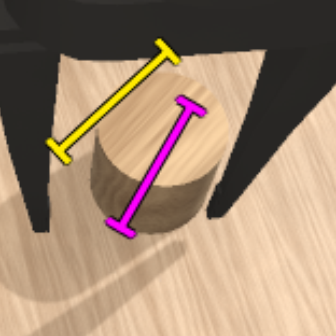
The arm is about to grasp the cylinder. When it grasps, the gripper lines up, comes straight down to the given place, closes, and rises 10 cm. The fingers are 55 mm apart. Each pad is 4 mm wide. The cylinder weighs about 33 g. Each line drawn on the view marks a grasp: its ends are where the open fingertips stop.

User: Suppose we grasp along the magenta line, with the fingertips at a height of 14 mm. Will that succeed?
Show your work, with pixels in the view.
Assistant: Open fingertips: (120, 227) and (191, 106)
Way in: clear.
The fingers overlap it by 23 mm from their tips.
Width at the pads: 42 mm
Once gripped, the pads press on it head-on.
Weight: about 33 g
Center of mass: (155, 155), 2 mm horizontally from the middle of where it's gripped
The pads can hold that.
Answer: Yes.
